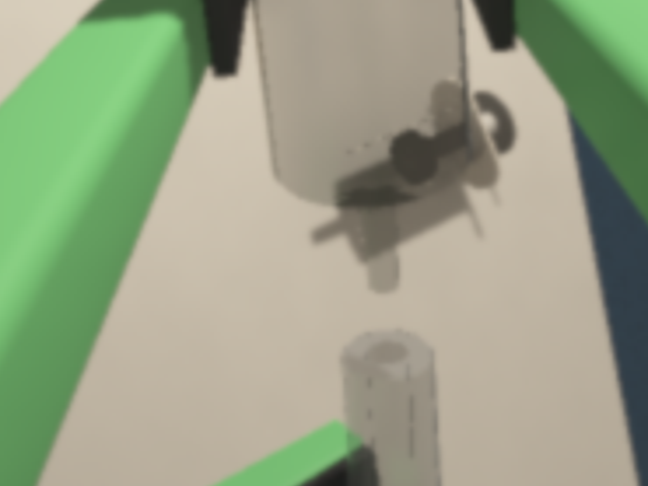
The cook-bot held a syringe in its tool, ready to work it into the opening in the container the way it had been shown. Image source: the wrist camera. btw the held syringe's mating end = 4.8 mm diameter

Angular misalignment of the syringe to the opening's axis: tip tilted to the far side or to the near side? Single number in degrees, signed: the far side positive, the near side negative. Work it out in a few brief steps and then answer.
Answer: If it were straight, the syringe would be seen about 63° from end-on
It's seen about 55° from end-on
Its back end leans 63 - 55 = 8° to the near side, so its tip points to the far side
Answer: 8

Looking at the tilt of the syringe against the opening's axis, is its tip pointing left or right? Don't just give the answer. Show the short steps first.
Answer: Tip at (383, 283)
30 mm back along its center line: (361, 53)
If it were straight, that would be at (370, 41)
The difference has a component of 8.9 px left
At about 8.8 px/mm, that's 8.9 / 8.8 = 1.0 mm
Its back end leans asin(1.0 / 30) = 2° that way, so its tip points right
Answer: right

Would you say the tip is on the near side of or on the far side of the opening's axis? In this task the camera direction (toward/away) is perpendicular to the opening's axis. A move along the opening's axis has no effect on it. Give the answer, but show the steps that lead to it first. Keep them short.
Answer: Tip at (383, 283), opening at (387, 352)
Gap along the axis ≈ 11.2 mm
Pushed straight in, it lands at (388, 369)
Its miss has a component of 17.5 px to the near side
Scale that way ≈ 4.46 px/mm
Offset = 17.5 / 4.46 = 3.9 mm
Answer: near side

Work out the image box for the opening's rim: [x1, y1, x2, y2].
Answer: [366, 341, 408, 363]

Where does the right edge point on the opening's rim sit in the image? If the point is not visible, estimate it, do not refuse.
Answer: (408, 351)

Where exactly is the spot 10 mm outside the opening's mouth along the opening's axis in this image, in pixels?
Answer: (383, 277)

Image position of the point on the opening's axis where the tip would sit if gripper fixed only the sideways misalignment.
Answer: (382, 268)
